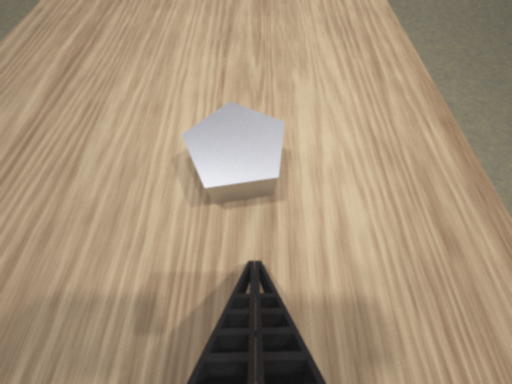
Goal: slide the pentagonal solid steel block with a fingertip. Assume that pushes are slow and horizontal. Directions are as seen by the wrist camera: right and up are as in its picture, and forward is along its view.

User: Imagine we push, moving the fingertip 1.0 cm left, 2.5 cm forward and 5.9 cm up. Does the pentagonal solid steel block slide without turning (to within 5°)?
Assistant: Yes.
